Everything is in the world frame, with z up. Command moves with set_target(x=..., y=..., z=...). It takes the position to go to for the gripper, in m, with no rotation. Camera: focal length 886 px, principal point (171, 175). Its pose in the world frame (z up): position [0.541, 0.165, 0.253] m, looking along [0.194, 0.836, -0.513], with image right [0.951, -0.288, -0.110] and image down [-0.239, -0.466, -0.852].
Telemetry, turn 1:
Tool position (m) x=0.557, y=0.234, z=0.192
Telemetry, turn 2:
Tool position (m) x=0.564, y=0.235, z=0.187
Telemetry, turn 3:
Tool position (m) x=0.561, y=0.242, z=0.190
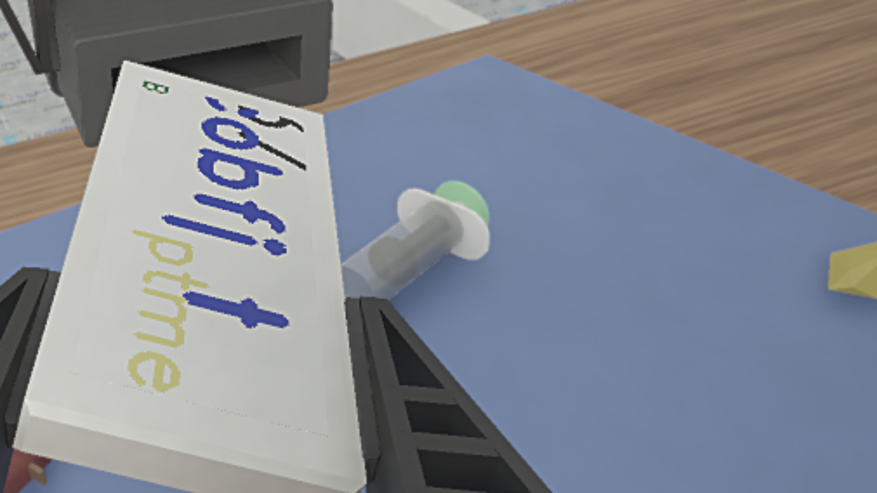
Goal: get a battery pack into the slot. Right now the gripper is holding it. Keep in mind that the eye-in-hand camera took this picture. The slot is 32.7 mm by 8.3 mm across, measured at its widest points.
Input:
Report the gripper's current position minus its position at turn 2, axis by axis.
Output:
x=-0.003, y=0.007, z=0.003
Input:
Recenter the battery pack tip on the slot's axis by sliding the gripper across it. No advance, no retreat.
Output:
set_target(x=0.564, y=0.242, z=0.189)
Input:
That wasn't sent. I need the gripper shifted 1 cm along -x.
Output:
set_target(x=0.551, y=0.242, z=0.190)
